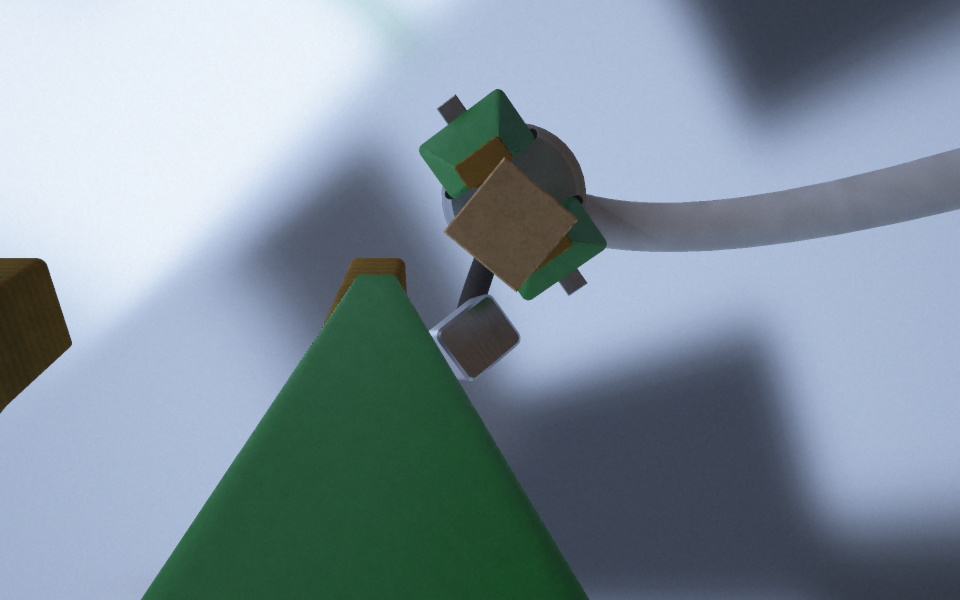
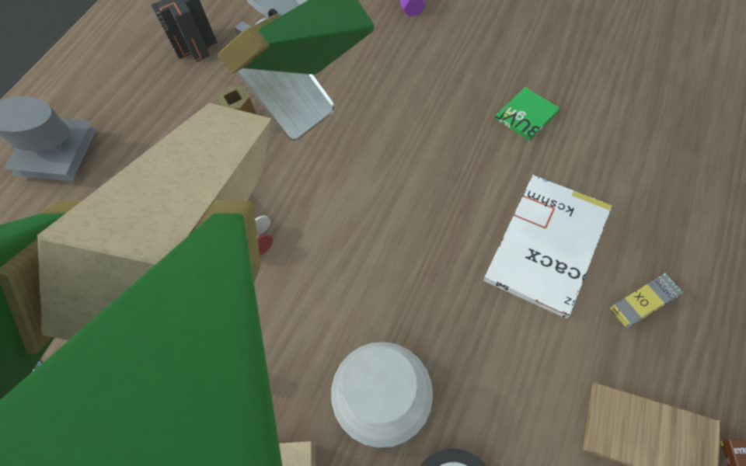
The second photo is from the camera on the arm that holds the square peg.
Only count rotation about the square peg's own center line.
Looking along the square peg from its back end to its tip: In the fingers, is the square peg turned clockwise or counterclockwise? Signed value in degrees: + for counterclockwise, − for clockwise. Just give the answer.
-15

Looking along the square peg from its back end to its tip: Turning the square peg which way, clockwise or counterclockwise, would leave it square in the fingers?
counterclockwise

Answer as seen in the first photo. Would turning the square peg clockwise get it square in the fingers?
yes

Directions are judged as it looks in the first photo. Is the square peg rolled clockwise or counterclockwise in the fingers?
counterclockwise
